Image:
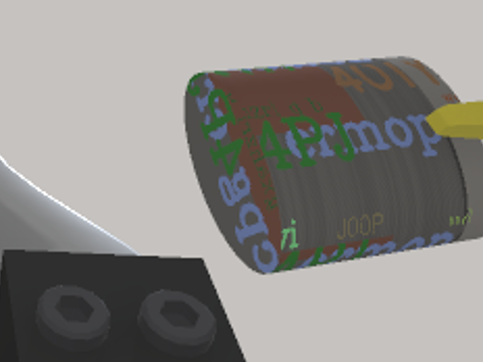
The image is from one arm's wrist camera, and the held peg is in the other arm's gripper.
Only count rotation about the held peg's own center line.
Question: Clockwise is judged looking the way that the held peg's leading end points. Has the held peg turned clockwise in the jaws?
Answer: No
